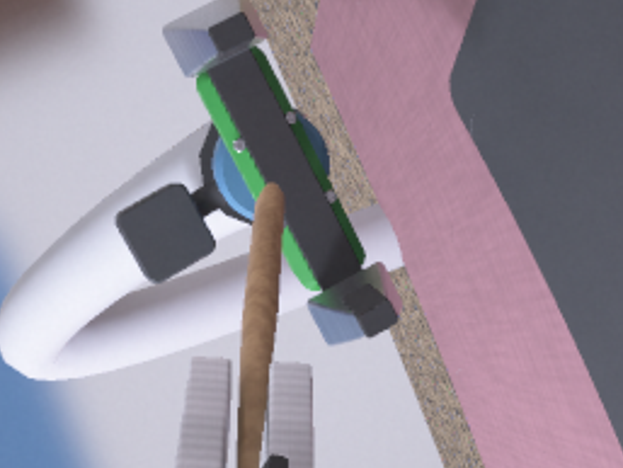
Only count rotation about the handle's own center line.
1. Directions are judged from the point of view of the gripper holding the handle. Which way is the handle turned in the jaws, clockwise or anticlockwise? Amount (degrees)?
15 degrees clockwise

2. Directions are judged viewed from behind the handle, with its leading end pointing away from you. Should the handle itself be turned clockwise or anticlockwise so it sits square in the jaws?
anticlockwise
